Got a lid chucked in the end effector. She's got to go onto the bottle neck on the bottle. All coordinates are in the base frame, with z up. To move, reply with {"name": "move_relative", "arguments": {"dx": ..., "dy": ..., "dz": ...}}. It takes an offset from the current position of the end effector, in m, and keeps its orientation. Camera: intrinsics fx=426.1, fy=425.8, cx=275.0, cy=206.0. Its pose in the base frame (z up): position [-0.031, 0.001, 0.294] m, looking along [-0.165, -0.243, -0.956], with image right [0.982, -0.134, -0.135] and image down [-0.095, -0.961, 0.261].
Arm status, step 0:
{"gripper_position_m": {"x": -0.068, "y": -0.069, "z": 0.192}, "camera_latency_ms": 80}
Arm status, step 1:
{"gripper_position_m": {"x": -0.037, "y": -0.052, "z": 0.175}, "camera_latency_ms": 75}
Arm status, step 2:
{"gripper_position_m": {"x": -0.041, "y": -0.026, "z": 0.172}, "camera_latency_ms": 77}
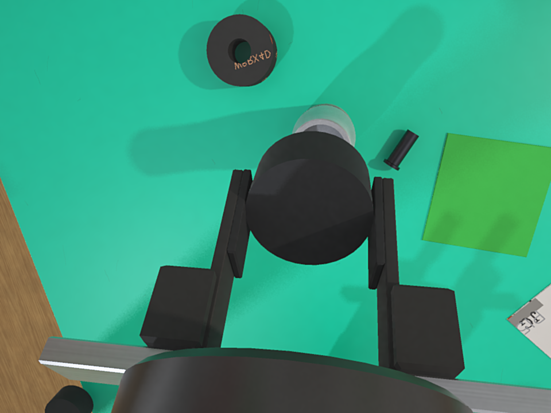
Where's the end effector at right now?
{"x": -0.041, "y": -0.026, "z": 0.172}
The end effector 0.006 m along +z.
{"name": "move_relative", "arguments": {"dx": 0.000, "dy": 0.000, "dz": 0.006}}
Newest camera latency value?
77 ms
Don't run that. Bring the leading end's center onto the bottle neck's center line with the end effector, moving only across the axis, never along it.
{"name": "move_relative", "arguments": {"dx": 0.000, "dy": 0.000, "dz": 0.000}}
